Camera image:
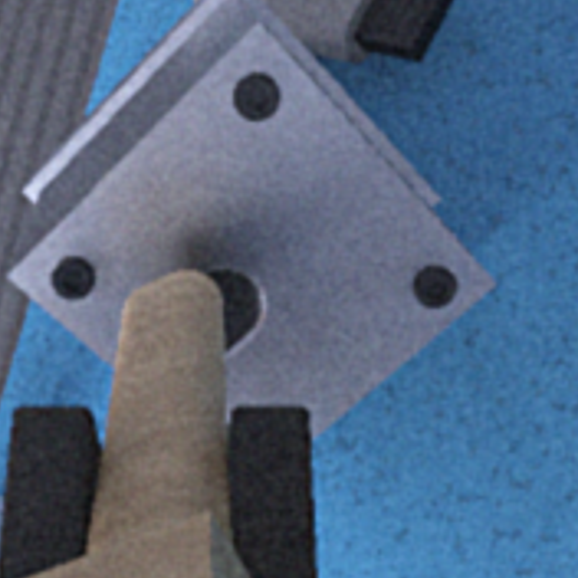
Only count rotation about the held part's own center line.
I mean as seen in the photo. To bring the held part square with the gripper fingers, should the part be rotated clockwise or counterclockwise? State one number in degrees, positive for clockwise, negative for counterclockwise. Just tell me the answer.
25
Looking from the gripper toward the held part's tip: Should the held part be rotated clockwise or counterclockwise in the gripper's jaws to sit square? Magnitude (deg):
25 degrees clockwise
